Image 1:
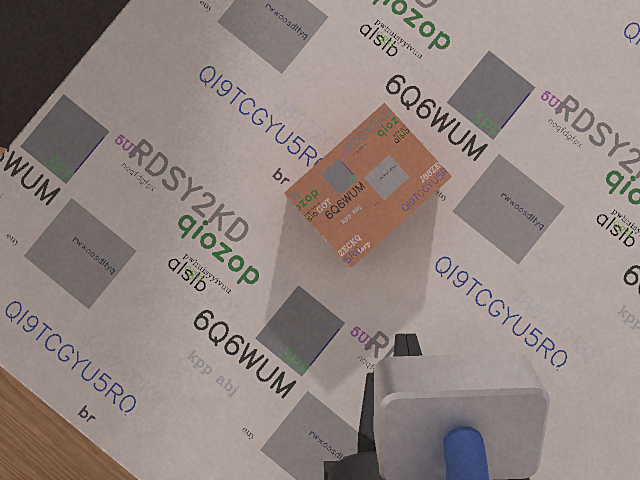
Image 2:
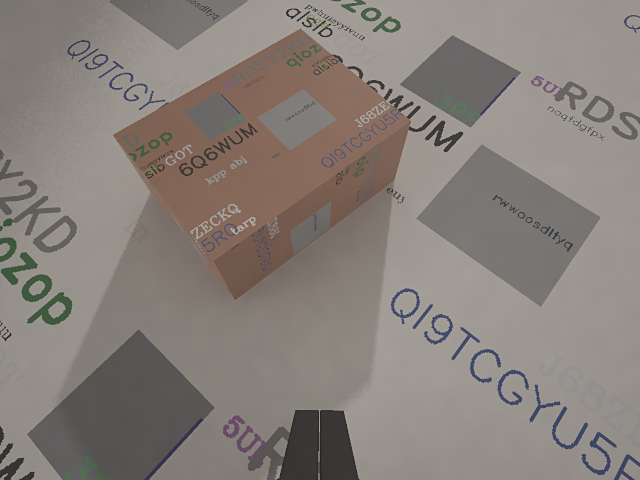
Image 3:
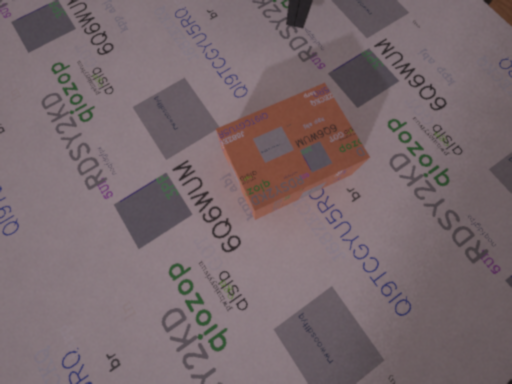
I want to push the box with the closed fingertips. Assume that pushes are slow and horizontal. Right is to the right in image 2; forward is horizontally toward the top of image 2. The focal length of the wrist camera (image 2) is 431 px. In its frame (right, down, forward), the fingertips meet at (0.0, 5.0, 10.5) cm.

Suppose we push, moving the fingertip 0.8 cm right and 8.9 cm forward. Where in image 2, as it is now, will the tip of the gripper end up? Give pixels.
(344, 150)

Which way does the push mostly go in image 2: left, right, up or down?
up

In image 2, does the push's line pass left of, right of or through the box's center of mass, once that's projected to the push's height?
Right of it

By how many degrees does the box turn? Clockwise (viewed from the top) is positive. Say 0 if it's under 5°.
-23
